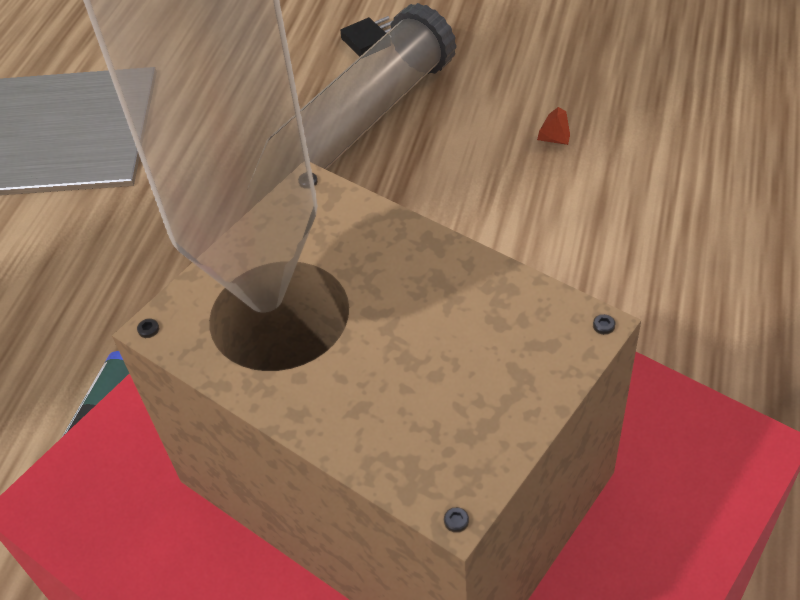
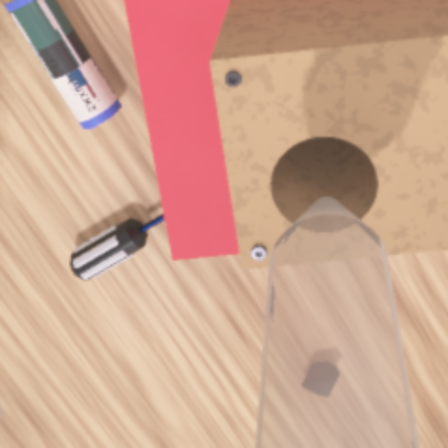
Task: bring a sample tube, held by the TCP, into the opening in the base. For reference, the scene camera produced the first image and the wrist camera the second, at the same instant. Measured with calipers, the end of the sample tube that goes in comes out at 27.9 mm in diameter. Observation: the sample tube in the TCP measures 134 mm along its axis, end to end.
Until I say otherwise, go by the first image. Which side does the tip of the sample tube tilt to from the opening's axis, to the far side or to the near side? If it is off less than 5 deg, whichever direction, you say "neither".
neither
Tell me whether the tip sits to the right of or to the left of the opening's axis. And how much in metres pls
0.0019 m left
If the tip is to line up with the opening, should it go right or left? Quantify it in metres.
0.0019 m right
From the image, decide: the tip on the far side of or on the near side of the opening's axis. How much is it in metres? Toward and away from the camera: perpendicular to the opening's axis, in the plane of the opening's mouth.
0.0016 m to the near side
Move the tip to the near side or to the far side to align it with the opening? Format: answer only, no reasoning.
Far side
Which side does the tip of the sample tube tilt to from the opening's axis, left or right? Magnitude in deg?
0 deg
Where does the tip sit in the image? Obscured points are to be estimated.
[265, 299]
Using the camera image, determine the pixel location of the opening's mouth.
[279, 313]
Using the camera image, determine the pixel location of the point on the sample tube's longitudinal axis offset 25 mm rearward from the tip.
[242, 212]
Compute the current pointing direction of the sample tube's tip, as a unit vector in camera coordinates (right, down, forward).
[0.07, 0.64, 0.77]
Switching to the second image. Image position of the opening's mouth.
[324, 185]
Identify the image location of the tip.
[326, 208]
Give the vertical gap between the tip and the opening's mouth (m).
0.0075
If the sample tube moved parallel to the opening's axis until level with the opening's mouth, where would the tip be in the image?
[325, 193]
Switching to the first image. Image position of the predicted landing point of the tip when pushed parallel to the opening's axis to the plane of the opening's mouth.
[271, 321]
